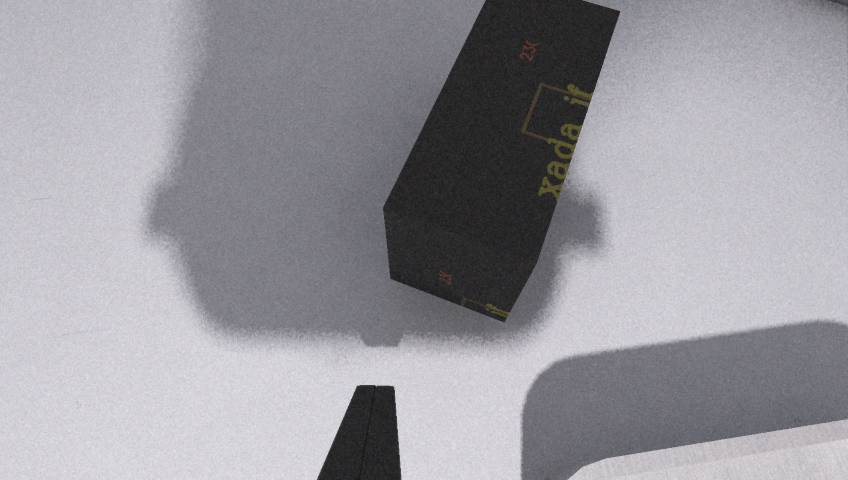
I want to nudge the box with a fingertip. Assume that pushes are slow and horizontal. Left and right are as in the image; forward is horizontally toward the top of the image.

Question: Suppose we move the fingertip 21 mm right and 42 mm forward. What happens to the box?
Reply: It slides along with almost no turn.

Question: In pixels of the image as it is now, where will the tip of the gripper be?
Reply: (450, 255)

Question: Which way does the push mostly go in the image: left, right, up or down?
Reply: up

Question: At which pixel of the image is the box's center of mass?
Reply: (500, 150)

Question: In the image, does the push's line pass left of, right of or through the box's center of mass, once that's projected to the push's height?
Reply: Through it
